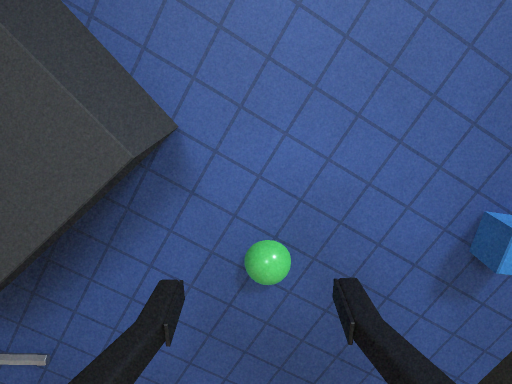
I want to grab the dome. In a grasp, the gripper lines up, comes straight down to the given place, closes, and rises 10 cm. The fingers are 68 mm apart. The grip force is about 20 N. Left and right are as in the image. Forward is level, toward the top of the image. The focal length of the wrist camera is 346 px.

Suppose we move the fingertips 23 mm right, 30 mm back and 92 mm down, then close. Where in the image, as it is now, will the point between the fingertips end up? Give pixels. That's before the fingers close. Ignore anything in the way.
(288, 250)

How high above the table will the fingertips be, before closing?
10 mm

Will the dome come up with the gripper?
No
